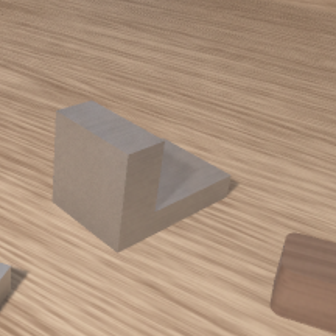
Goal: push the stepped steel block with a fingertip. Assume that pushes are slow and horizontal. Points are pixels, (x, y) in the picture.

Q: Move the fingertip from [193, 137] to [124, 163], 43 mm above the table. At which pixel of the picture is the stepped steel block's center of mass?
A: [127, 177]

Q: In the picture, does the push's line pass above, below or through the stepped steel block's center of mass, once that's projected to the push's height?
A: Below it

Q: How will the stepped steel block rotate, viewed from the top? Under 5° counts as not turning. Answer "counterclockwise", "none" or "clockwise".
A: clockwise
